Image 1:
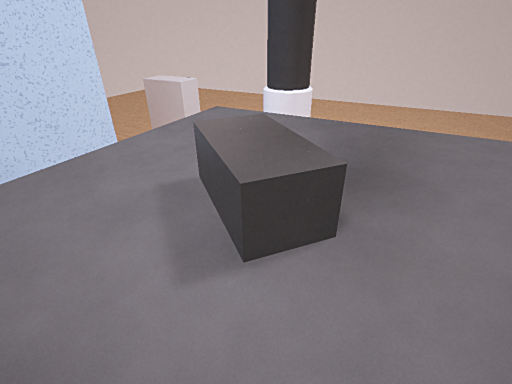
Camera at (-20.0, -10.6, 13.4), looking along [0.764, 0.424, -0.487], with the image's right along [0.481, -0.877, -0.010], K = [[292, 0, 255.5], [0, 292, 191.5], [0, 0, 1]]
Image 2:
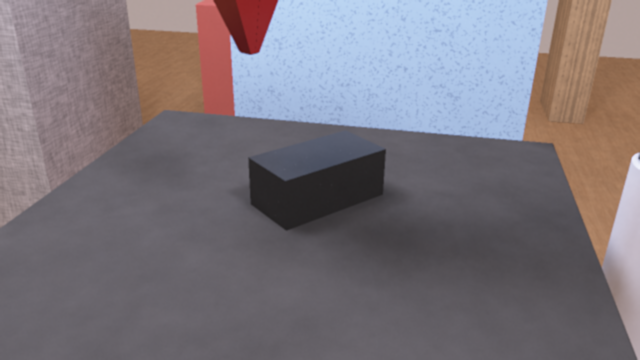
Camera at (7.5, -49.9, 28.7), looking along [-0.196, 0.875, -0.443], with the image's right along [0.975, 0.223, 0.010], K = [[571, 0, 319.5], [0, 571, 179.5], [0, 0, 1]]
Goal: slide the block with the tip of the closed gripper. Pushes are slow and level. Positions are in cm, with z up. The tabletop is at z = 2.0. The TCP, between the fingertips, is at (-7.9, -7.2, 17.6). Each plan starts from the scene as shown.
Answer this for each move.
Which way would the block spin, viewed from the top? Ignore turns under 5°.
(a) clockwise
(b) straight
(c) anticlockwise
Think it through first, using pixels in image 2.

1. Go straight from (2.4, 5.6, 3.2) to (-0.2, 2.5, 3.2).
Center of mass: (318, 176)
Path: (386, 165) to (357, 175)
The line of the push goes through the center of mass.
That leaves almost no lever to turn it.
Answer: b

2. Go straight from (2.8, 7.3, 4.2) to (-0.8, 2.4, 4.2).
Center of mass: (318, 176)
Path: (392, 151) to (352, 166)
The line of the push goes through the center of mass.
That leaves almost no lever to turn it.
Answer: b
